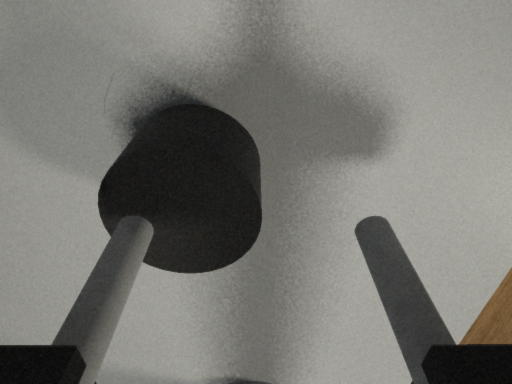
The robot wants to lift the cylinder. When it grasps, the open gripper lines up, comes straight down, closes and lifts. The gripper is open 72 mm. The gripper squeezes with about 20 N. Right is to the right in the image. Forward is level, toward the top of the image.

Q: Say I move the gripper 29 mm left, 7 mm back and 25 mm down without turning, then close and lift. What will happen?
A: It's held firmly, and lifts cleanly.
